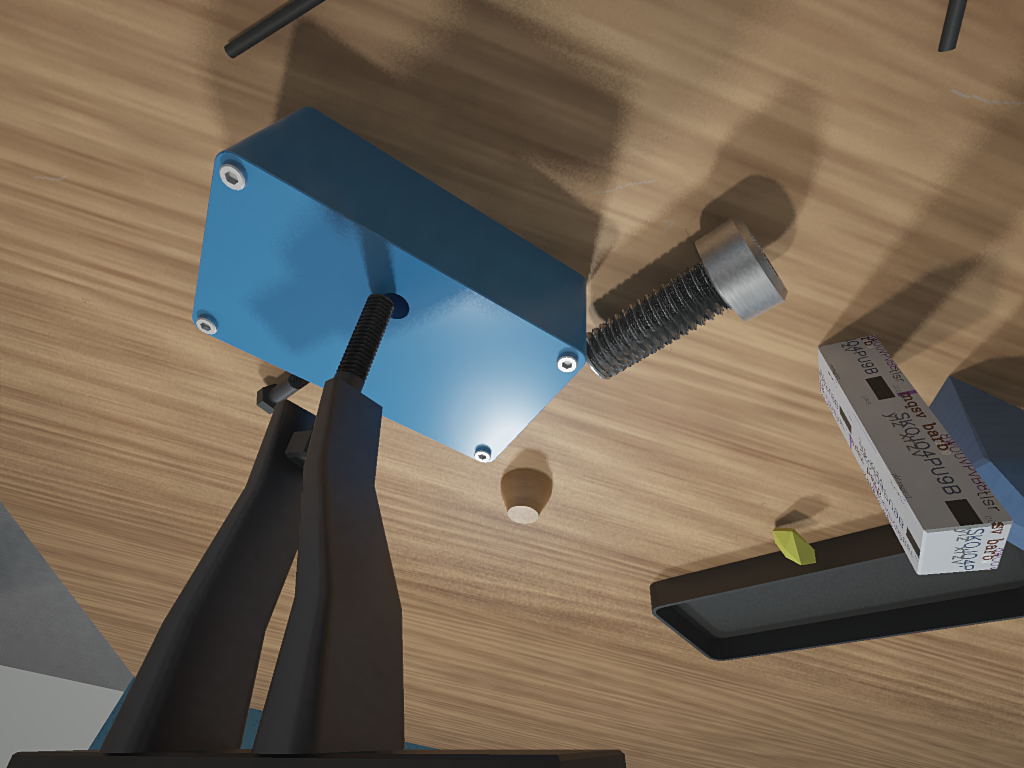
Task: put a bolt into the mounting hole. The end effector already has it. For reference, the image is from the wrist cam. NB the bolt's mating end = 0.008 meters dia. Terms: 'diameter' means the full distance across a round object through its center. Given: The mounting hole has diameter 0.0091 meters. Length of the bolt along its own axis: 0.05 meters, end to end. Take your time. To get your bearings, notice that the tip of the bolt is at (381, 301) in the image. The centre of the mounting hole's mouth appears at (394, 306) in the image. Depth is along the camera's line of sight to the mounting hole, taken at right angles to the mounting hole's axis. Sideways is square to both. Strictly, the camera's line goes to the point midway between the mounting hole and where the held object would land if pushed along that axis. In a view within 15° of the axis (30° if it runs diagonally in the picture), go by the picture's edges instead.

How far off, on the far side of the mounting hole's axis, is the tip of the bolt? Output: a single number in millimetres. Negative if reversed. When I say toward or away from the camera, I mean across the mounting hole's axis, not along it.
-0.9
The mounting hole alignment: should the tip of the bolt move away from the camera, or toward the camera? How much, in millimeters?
0.9 mm away
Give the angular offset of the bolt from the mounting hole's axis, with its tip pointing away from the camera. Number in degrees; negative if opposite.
-19
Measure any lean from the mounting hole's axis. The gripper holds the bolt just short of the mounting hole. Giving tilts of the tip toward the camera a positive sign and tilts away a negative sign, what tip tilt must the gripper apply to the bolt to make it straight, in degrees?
-19°
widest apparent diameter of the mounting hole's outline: 32 px
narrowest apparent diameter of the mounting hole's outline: 24 px
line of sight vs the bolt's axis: 57°
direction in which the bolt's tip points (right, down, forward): [0.19, -0.86, 0.48]
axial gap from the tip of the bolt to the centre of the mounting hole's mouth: 2.3 mm
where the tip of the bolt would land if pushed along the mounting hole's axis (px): (384, 297)
